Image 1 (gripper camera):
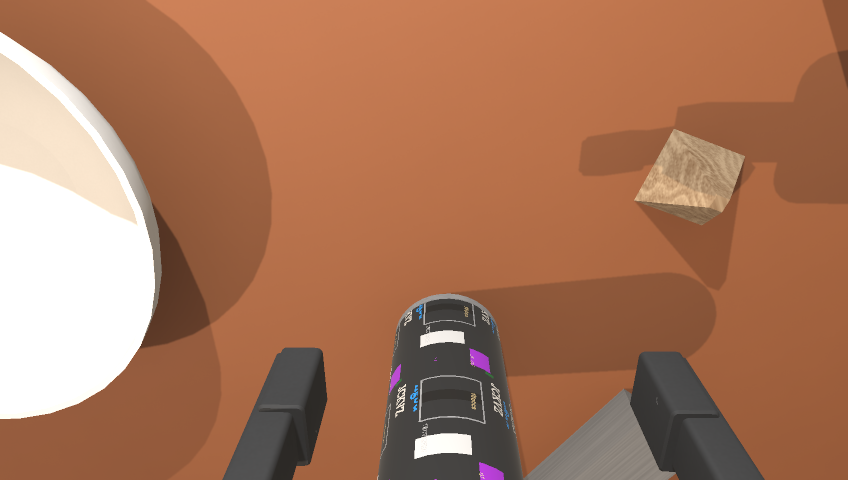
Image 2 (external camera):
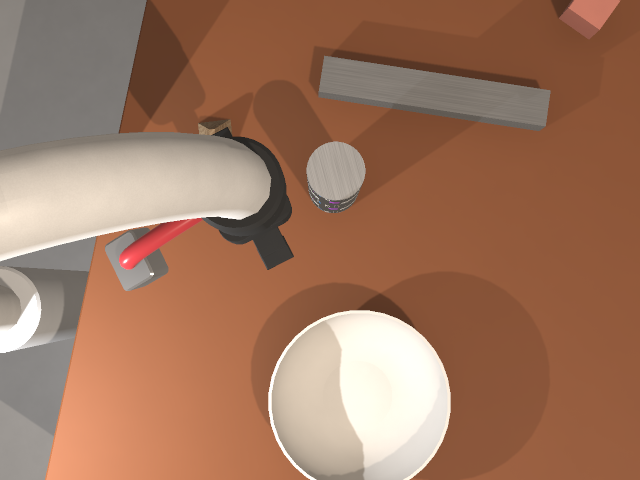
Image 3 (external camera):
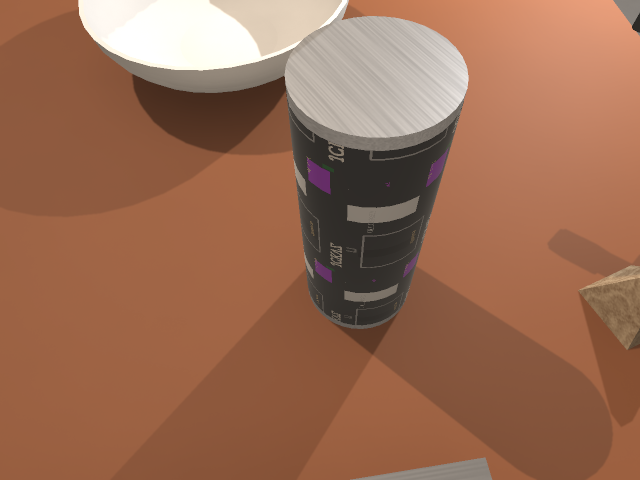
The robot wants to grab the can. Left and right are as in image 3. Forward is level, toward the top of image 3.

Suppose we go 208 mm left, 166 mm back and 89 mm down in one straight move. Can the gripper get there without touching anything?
Yes
